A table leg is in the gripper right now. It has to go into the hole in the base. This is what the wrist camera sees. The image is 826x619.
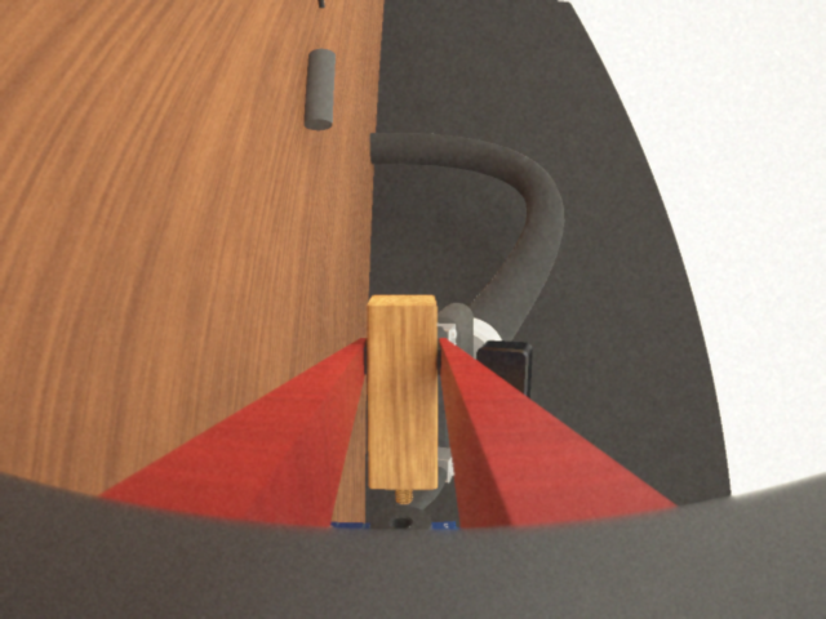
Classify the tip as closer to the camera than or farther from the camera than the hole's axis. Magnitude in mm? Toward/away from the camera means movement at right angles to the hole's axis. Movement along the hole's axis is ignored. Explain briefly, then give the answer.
Tip at (403, 500), hole at (400, 522)
Gap along the axis ≈ 11.7 mm
Pushed straight in, it lands at (404, 525)
Its miss has a component of 3.8 px closer to the camera
Scale that way ≈ 1.53 px/mm
Offset = 3.8 / 1.53 = 2.5 mm
=> 2.5 mm closer
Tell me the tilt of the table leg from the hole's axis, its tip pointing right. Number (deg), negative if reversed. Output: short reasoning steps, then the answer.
Tip at (403, 500)
50 mm back along its center line: (402, 368)
If it were straight, that would be at (400, 368)
The difference has a component of 2.8 px right
At about 3.12 px/mm, that's 2.8 / 3.12 = 0.9 mm
Its back end leans asin(0.9 / 50) = 1° that way, so its tip points left
=> -1
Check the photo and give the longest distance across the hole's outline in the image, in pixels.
20
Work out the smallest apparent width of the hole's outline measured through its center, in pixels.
11
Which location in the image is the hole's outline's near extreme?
(401, 527)
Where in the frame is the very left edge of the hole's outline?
(390, 522)
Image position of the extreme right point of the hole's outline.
(411, 521)
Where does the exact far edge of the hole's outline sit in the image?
(400, 516)
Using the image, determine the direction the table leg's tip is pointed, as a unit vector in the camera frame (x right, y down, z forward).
[0.00, 0.98, 0.17]
